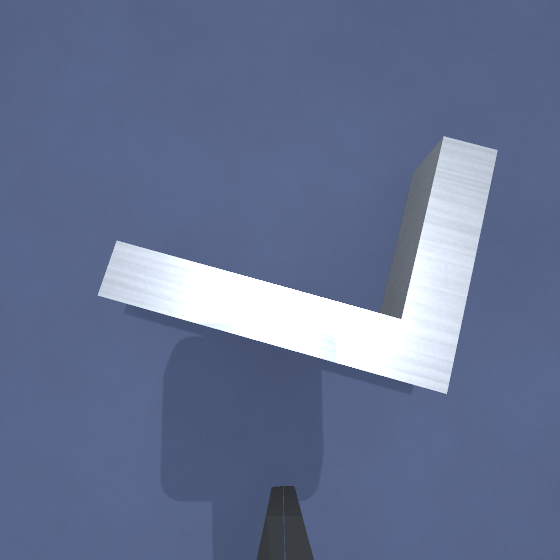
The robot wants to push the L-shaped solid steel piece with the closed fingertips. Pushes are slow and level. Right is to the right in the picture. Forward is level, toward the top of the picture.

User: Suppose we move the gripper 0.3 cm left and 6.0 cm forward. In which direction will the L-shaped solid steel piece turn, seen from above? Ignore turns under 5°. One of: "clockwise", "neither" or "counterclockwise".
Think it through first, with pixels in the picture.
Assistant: The push goes from (283, 491) to (272, 288).
In the picture, it goes mostly up.
The center of mass is at (334, 289). Projected to the push's height, it's at (331, 292).
The push's line passes left of the center of mass.
Pushing up, left of the center of mass, turns it clockwise.
Answer: clockwise
